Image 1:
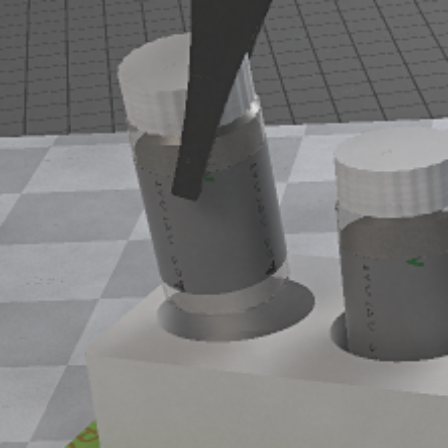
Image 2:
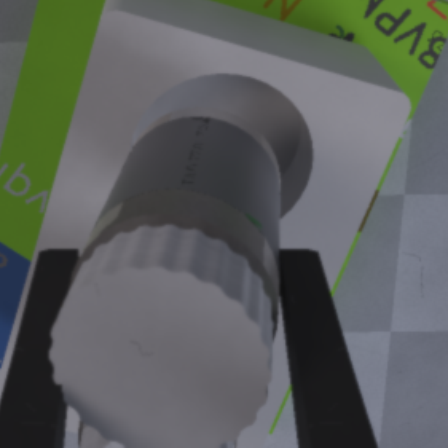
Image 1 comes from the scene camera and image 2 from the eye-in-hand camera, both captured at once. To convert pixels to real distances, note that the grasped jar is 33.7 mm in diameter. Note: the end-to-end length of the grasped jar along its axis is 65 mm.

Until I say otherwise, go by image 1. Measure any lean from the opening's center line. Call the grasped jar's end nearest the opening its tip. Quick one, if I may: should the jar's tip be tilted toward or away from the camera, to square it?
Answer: Toward

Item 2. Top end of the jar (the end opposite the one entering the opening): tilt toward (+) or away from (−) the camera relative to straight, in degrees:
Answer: 8°

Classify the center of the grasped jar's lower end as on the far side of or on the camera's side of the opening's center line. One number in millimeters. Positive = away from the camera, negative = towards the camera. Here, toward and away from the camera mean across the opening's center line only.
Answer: -4

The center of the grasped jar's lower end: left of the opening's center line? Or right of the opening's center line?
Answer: Left

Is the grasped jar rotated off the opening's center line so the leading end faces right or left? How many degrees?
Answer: 4° right

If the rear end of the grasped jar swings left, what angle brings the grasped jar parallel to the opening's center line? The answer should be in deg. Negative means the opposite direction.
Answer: -4
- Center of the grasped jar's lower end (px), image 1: [228, 285]
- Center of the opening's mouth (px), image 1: [235, 307]
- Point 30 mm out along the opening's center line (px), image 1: [222, 202]
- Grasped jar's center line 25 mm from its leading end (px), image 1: [211, 202]
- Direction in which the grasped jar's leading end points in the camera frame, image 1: [0.11, 0.79, 0.60]
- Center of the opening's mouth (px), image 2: [221, 160]
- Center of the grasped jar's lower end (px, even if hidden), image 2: [203, 175]
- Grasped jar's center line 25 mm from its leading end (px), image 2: [190, 230]
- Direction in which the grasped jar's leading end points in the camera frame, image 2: [0.15, -0.30, 0.94]
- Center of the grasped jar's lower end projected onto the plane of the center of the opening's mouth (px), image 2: [201, 159]
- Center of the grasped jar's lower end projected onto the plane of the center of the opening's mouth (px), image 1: [232, 314]

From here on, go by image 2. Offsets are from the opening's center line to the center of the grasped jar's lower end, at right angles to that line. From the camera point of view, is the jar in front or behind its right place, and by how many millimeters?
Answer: In front, 1 mm

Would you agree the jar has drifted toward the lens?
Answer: Yes
